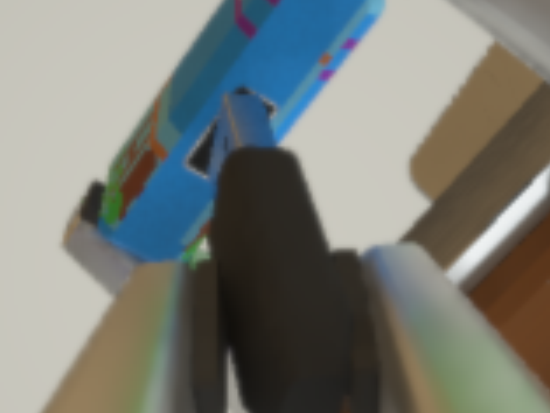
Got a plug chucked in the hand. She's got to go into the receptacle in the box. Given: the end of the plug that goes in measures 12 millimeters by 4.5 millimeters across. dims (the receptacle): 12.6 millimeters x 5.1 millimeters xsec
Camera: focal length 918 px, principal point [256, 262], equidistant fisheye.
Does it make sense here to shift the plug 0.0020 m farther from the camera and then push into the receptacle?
No. Swing the plug's rear end 8° left and 6° closer to the camera, pivoting on its leading end. Twist it 24° clockwise, as seen from its rear end. Then make that move, and guide it straight in.

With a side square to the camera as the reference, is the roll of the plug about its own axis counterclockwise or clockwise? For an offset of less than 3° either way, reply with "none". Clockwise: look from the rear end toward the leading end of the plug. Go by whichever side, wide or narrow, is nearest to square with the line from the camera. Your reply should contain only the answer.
Clockwise

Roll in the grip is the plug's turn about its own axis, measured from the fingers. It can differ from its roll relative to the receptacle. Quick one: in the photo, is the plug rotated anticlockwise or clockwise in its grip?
It's rotated clockwise in its grip.
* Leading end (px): [233, 136]
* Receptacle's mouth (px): [230, 136]
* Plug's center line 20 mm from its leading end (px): [264, 250]
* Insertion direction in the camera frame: [-0.03, -0.60, 0.80]
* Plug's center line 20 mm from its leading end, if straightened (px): [235, 234]
